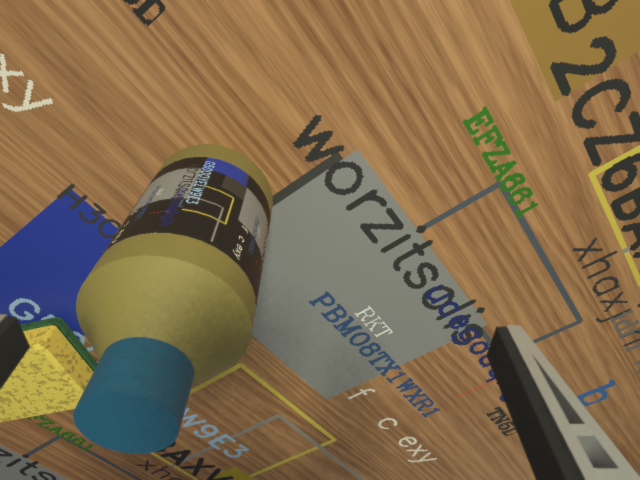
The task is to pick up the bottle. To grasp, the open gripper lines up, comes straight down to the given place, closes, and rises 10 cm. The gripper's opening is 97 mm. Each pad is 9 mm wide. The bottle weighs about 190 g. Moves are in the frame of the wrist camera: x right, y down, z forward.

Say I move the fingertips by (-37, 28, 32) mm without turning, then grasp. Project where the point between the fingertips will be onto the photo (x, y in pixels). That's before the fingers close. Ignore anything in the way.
(142, 411)

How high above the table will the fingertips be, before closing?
122 mm

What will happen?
It's held firmly, and lifts cleanly.

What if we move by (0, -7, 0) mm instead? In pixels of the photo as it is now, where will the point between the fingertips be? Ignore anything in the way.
(260, 302)

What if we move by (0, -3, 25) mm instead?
(272, 305)
